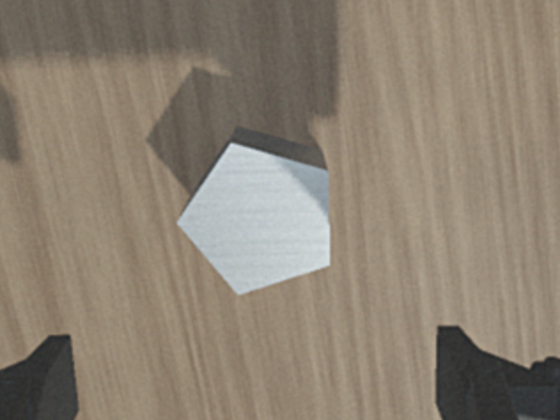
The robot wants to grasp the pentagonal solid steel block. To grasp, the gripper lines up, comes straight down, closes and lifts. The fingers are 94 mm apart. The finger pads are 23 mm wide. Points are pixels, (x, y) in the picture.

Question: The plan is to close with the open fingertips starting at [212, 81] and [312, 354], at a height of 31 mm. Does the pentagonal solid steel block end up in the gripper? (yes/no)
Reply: no
